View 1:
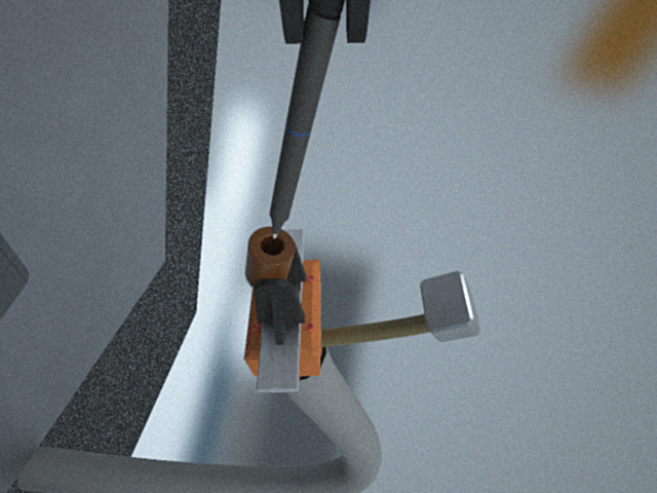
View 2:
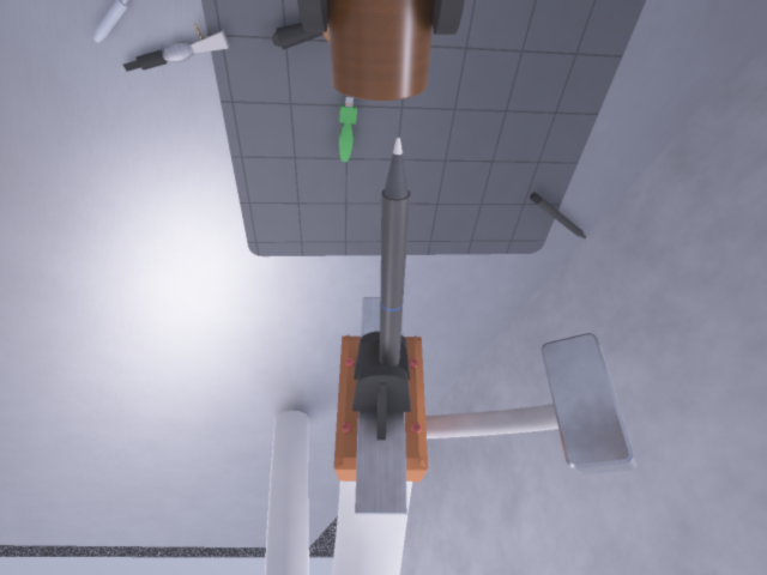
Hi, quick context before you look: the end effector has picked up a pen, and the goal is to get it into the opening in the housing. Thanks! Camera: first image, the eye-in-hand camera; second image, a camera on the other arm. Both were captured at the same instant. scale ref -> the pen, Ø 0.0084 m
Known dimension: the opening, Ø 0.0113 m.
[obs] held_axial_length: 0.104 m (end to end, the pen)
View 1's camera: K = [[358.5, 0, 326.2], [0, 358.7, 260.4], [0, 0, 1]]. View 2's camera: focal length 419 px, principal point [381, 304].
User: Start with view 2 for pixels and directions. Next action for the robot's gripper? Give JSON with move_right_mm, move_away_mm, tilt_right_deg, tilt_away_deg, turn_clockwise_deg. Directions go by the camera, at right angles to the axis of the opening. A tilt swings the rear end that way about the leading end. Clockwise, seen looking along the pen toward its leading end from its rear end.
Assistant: {"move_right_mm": -5.2, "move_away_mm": -0.3, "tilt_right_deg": 0, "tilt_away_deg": 0, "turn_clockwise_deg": 0}
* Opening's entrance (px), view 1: [272, 244]
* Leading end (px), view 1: [274, 237]
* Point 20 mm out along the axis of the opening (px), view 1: [277, 219]
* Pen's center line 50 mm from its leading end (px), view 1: [293, 151]
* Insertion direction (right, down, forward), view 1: [-0.24, 0.53, 0.81]
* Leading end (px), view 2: [398, 137]
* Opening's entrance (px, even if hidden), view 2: [379, 84]
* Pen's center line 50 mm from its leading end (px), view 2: [392, 280]
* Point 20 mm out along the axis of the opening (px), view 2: [378, 162]
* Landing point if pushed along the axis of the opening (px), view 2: [400, 85]
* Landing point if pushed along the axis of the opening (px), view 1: [270, 253]
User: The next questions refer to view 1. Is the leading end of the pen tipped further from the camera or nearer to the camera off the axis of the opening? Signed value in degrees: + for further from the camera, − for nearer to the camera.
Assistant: 0
